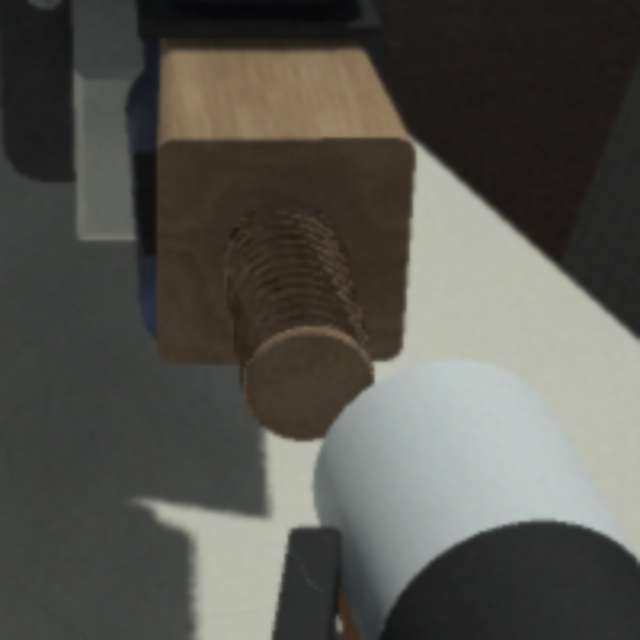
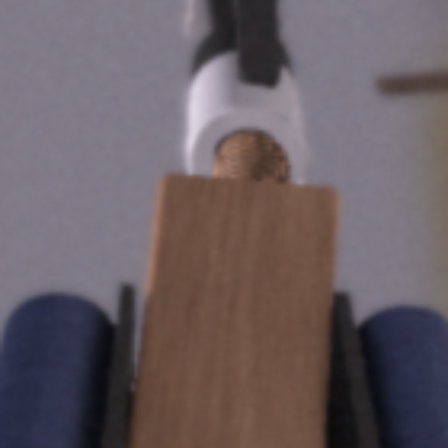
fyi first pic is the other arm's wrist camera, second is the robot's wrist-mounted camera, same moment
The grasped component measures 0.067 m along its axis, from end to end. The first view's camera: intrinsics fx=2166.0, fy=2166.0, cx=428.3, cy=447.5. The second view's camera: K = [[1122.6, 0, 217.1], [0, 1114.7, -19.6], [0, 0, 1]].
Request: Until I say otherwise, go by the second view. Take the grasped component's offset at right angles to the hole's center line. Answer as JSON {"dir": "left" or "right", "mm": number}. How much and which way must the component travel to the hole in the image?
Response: {"dir": "left", "mm": 1}
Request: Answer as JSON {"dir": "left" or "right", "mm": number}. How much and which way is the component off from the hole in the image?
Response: {"dir": "right", "mm": 1}
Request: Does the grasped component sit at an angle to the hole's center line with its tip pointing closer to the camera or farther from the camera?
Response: Closer
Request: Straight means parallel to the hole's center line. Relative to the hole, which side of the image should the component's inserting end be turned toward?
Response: Left
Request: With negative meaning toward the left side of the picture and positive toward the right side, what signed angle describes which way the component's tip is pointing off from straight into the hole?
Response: +5.1°
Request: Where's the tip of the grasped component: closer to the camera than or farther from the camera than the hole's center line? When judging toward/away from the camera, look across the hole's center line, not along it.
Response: Closer
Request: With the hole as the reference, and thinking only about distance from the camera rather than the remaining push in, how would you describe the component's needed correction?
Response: Further from the camera
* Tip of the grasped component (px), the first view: (309, 387)
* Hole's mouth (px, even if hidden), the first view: (438, 473)
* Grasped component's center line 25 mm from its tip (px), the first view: (279, 228)
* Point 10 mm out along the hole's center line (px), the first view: (407, 405)
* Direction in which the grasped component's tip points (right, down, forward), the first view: [0.14, 0.55, -0.83]
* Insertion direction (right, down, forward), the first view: [0.22, 0.47, -0.85]
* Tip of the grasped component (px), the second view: (253, 162)
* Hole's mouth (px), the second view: (247, 161)
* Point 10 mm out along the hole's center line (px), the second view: (250, 194)
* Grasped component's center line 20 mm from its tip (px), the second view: (244, 253)
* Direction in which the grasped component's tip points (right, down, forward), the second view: [0.08, -0.37, 0.93]
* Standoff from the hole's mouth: 13 mm
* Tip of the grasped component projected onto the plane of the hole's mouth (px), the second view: (249, 119)
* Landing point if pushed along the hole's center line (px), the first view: (344, 477)
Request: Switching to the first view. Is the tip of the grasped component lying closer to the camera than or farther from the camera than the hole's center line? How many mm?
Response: 3 mm closer
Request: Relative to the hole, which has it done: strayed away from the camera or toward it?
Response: toward
